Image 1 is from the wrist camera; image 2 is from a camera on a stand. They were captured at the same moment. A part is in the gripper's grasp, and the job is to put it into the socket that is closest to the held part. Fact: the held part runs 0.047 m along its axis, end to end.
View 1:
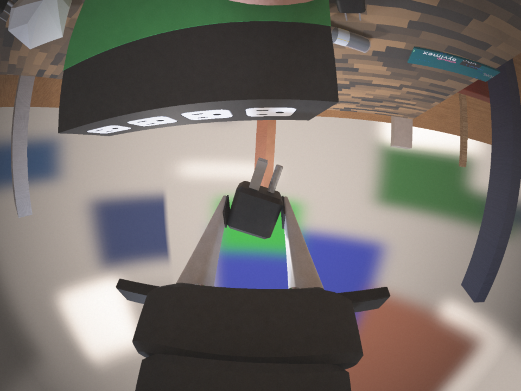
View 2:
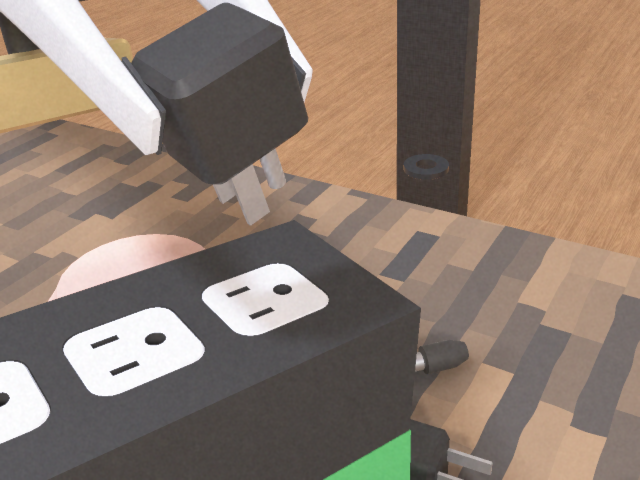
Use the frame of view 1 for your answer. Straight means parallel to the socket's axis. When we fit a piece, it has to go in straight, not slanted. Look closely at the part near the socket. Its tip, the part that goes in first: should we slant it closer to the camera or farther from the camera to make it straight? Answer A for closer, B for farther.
B
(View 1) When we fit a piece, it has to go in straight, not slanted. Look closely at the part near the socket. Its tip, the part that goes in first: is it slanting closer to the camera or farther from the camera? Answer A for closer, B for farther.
A
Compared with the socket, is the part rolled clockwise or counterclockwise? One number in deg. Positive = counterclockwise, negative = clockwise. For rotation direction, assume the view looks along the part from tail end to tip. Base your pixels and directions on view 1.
2
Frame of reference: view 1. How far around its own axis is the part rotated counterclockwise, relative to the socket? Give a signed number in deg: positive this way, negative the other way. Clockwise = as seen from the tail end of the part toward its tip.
2
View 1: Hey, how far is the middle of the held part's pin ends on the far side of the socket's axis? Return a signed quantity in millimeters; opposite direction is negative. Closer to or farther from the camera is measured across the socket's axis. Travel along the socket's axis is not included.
0.0
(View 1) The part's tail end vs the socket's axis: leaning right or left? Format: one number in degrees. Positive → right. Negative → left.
-20
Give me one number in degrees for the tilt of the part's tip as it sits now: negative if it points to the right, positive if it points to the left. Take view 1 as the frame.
-20°
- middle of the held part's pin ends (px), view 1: [271, 162]
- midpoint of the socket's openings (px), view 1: [270, 112]
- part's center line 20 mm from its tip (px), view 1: [260, 191]
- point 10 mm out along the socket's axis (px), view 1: [270, 128]
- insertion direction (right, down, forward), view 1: [-0.02, -0.98, -0.19]
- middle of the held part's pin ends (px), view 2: [260, 196]
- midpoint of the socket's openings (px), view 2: [265, 296]
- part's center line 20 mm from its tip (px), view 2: [238, 136]
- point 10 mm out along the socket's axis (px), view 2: [264, 266]
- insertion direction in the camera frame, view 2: [-0.01, 0.87, 0.50]
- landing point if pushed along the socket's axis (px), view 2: [264, 296]
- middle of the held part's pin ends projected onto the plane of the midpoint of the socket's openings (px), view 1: [269, 112]
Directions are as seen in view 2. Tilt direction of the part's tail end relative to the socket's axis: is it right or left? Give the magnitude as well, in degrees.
14° left
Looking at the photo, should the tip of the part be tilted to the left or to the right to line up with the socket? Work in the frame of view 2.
To the left.
